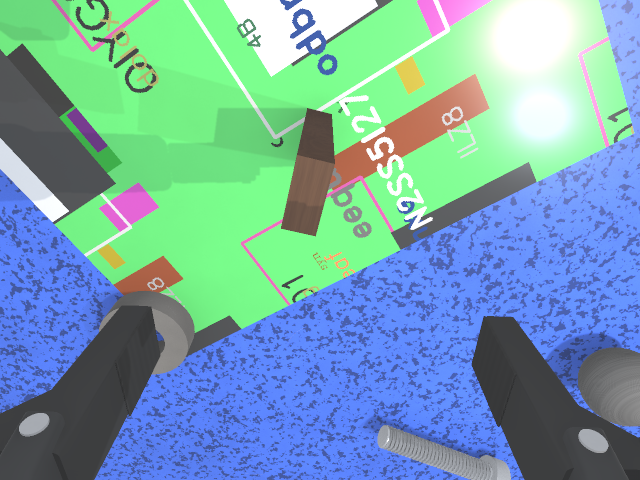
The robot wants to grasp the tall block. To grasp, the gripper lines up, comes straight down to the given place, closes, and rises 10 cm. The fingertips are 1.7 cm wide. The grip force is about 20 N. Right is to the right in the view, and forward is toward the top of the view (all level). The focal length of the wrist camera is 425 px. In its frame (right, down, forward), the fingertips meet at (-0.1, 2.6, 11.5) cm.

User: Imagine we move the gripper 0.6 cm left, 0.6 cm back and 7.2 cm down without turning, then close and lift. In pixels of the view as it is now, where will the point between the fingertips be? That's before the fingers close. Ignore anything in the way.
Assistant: (305, 235)

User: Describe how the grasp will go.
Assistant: The fingers miss it, and close on air.

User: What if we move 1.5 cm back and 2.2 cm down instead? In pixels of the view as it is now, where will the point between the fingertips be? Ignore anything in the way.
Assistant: (318, 329)
